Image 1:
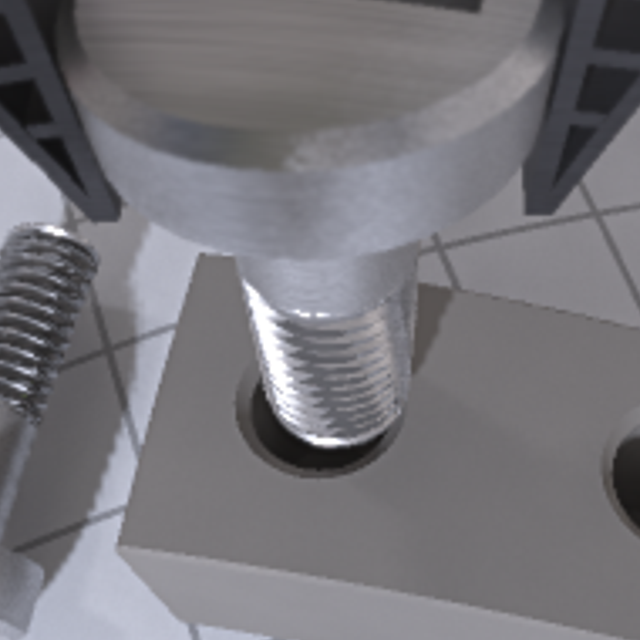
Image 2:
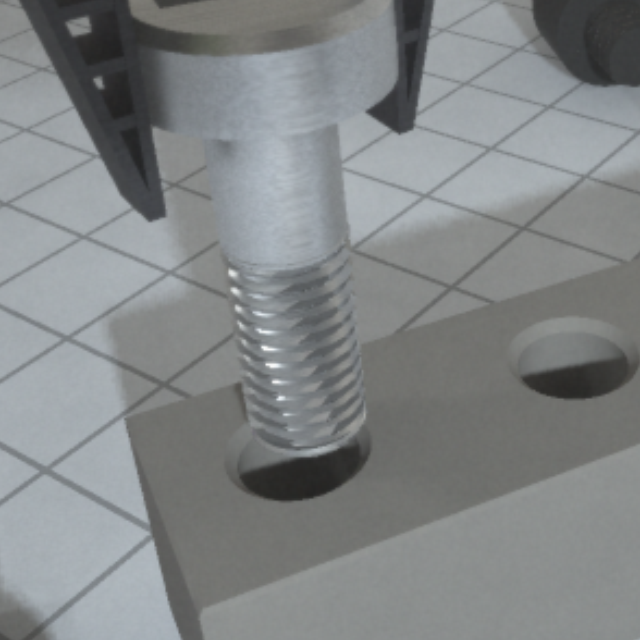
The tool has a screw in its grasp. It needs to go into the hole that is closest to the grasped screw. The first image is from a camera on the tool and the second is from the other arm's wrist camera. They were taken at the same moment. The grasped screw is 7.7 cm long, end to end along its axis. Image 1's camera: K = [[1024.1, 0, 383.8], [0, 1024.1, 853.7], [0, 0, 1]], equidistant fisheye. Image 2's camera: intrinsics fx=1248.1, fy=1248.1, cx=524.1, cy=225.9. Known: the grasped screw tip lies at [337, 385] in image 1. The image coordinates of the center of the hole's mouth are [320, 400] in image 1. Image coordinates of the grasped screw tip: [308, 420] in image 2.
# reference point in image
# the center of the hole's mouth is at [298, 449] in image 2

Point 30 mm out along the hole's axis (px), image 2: [276, 303]
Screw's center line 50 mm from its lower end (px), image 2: [274, 158]
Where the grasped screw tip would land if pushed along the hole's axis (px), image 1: [339, 399]
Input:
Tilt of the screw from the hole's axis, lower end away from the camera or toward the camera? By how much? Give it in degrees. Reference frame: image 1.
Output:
0°
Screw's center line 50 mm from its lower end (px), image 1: [321, 170]
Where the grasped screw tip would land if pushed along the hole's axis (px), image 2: [311, 442]
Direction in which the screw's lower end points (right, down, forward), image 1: [-0.01, -0.01, 1.00]
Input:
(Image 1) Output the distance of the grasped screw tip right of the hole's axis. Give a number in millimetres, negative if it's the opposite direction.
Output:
2.6
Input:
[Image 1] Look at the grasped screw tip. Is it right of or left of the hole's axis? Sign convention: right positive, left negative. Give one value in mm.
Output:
2.6
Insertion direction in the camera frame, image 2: [0.02, 0.85, 0.53]
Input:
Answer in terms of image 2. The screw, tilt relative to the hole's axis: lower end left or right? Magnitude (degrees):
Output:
0°
